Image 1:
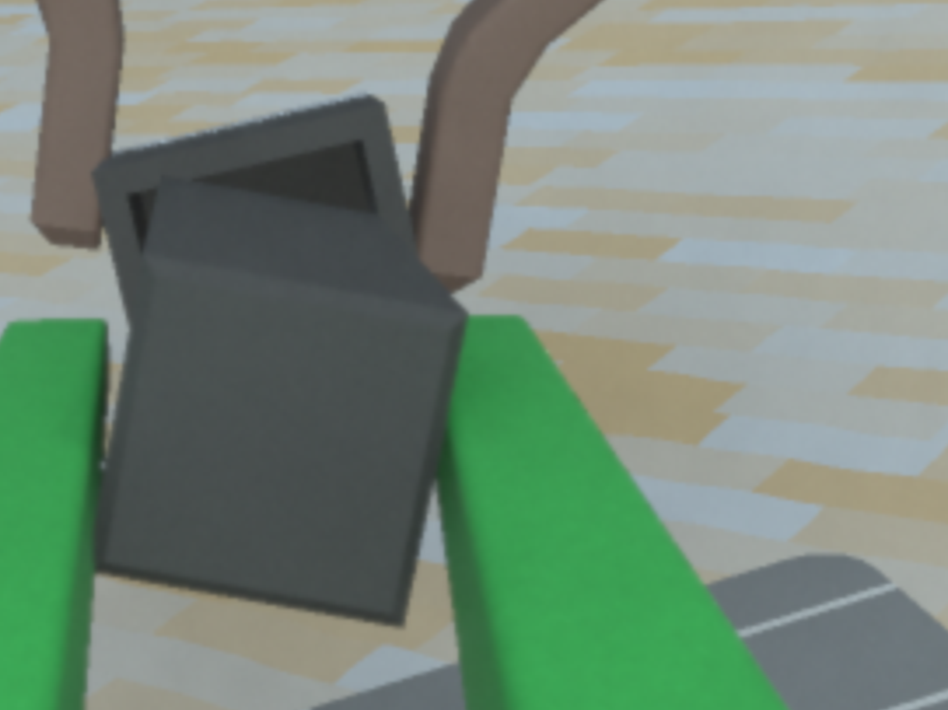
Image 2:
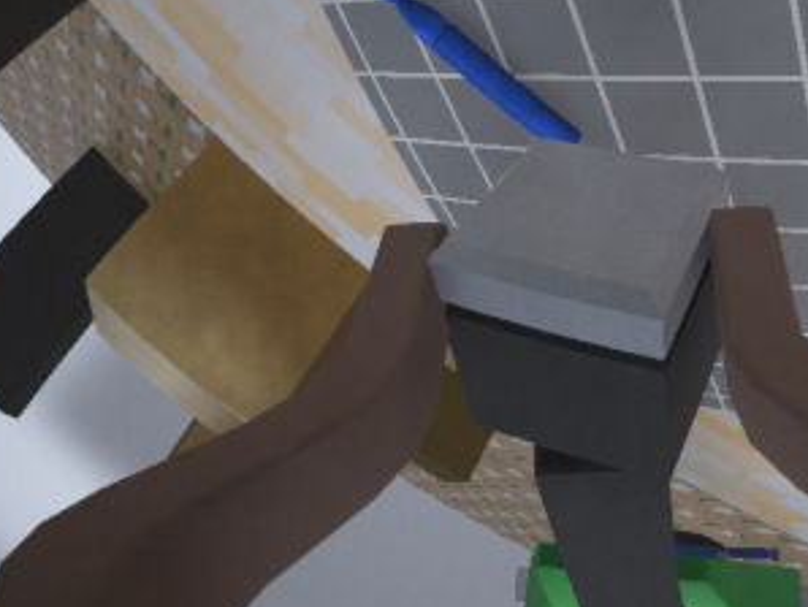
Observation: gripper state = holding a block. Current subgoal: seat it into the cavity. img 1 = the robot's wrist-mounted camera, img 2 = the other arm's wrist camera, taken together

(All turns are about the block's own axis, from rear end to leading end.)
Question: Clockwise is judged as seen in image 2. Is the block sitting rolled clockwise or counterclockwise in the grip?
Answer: Counterclockwise
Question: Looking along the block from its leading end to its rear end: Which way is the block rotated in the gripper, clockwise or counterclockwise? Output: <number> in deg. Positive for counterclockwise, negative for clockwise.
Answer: +11
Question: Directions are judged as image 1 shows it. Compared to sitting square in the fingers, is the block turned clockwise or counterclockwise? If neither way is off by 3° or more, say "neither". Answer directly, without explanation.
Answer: Clockwise
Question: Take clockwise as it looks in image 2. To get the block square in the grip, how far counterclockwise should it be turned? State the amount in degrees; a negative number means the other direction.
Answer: -11
